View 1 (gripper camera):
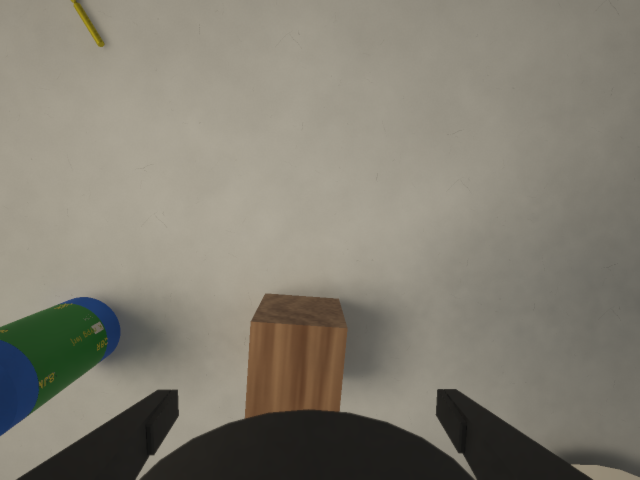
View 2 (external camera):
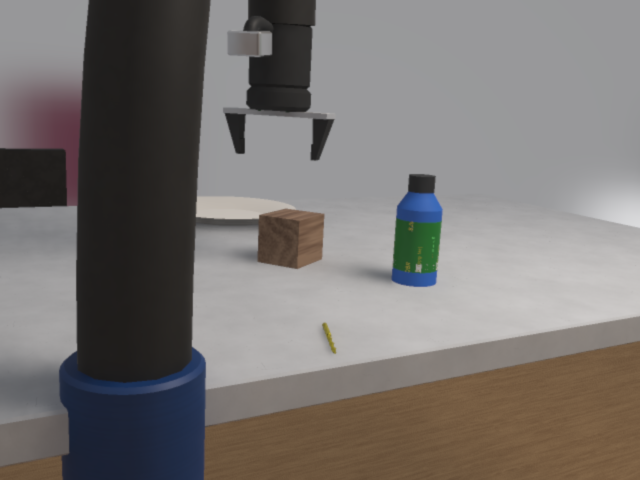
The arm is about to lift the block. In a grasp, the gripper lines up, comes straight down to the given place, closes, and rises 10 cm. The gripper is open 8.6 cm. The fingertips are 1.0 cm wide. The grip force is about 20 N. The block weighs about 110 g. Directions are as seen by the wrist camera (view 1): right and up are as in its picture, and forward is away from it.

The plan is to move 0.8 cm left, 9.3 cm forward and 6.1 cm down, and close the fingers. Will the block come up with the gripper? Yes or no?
No
